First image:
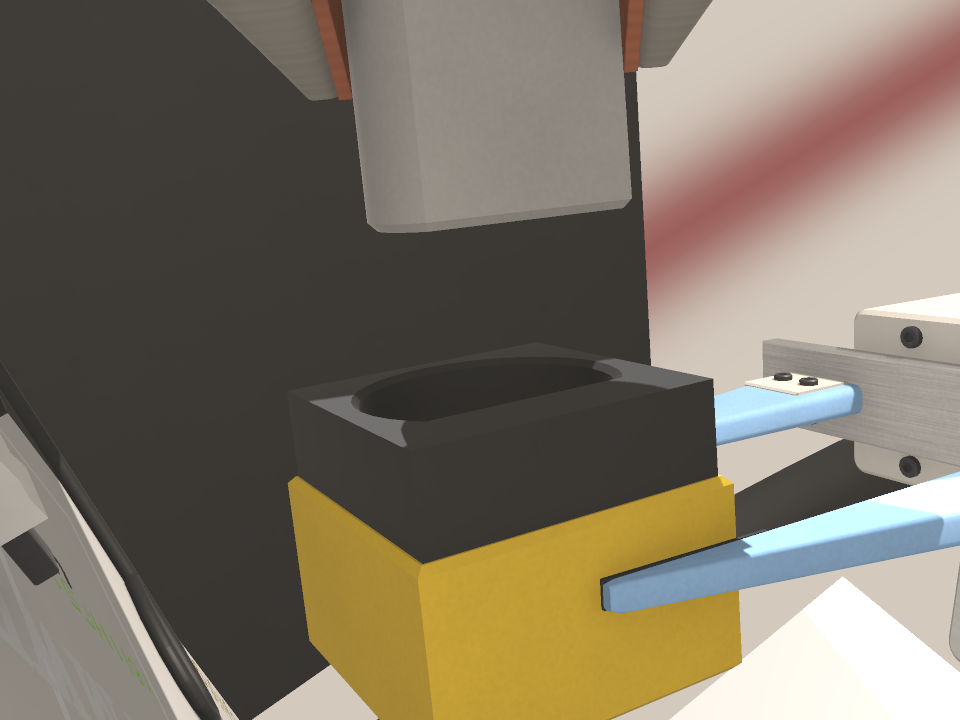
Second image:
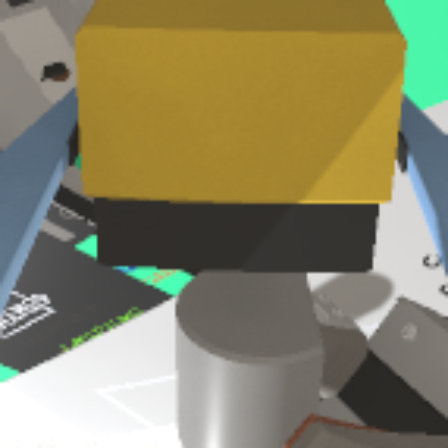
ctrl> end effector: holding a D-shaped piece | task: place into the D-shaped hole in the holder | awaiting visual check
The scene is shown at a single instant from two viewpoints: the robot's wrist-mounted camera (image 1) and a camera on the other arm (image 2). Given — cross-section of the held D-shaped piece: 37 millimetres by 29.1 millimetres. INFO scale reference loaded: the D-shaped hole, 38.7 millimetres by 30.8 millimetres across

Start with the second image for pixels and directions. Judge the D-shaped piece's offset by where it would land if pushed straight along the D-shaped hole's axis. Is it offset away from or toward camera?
Toward

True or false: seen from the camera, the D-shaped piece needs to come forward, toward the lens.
False

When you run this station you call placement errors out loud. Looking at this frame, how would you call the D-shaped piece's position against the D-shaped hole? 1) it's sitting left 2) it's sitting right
2

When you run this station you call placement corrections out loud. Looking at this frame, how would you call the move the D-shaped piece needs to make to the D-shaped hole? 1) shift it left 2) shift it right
1
